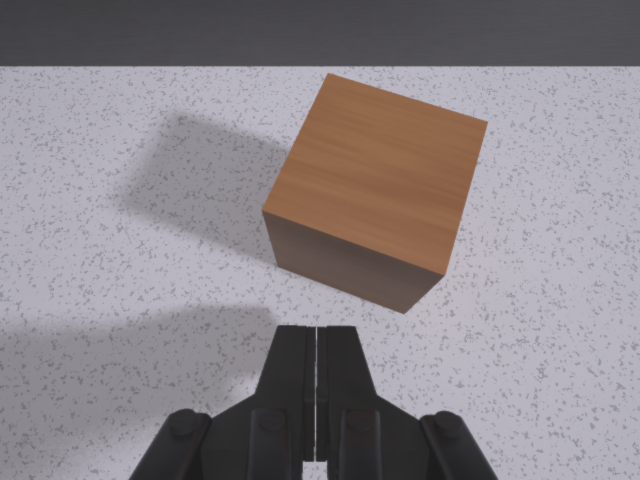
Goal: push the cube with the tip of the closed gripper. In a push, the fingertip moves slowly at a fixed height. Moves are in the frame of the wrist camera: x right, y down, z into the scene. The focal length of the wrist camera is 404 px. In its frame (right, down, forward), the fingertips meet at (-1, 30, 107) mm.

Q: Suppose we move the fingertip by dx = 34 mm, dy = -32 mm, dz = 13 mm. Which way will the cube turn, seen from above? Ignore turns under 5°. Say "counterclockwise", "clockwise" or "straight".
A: counterclockwise
